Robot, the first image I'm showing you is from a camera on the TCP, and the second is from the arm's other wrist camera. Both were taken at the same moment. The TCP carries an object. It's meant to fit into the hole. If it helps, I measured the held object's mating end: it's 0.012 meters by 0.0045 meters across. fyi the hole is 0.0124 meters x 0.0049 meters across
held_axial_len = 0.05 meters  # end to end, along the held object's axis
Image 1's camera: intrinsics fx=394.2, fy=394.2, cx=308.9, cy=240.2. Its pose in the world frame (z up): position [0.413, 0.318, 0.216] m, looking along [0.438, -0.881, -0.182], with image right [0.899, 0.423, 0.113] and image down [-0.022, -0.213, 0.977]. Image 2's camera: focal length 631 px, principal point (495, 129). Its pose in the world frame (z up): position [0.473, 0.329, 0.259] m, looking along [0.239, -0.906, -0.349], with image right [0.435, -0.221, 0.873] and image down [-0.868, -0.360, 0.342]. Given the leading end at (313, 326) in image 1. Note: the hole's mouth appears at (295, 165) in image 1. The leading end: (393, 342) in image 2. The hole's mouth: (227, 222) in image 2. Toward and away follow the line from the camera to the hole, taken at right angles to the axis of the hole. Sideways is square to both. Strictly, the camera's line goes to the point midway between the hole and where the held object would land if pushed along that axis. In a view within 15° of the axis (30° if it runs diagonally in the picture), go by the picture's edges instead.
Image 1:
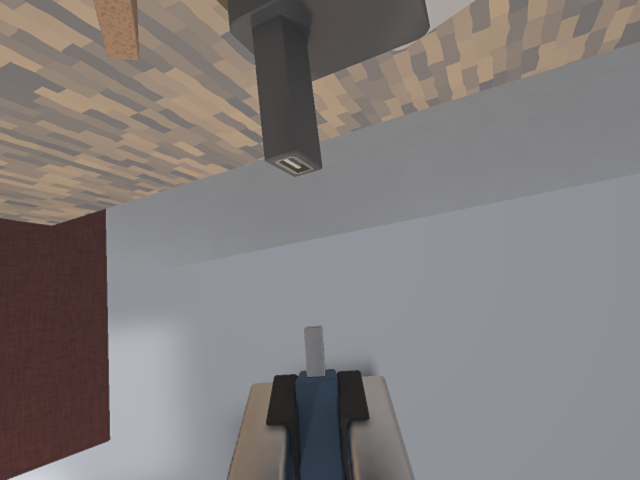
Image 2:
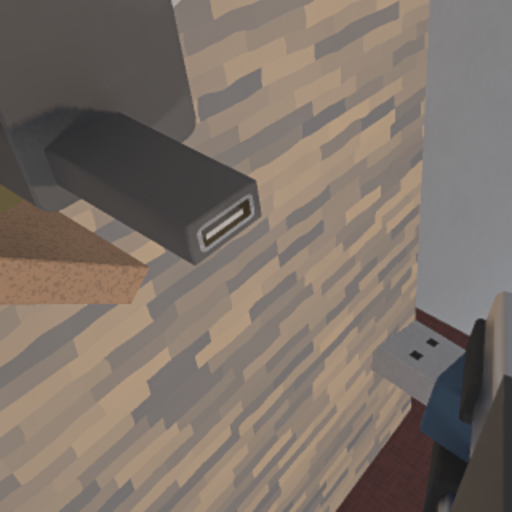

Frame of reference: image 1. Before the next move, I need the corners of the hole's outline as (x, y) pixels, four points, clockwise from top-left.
(277, 161), (292, 157), (311, 169), (297, 172)
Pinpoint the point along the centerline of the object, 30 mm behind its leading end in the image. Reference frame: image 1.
(321, 449)
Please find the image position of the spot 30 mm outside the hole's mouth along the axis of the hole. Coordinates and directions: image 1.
(305, 261)
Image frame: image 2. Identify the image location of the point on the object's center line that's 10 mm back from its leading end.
(441, 373)
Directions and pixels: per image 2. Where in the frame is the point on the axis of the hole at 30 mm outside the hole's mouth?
(339, 283)
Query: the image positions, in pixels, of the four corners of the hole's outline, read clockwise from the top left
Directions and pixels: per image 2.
(200, 230), (248, 197), (251, 214), (204, 248)
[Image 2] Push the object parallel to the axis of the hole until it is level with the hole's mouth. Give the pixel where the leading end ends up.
(192, 229)
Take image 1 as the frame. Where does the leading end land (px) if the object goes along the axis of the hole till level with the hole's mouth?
(294, 154)
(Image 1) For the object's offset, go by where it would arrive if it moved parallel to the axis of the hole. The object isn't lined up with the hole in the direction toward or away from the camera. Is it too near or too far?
Too near
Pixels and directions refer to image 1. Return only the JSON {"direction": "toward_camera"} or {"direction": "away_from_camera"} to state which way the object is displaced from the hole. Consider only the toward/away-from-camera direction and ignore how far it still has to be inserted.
{"direction": "toward_camera"}
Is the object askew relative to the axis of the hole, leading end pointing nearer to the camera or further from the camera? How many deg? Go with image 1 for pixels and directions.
0 degrees
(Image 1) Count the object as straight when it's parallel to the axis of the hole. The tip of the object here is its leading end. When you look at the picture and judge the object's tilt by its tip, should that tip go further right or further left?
The tip should go further left.
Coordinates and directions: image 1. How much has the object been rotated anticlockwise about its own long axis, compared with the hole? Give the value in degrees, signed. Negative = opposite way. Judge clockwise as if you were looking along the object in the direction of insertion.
-24
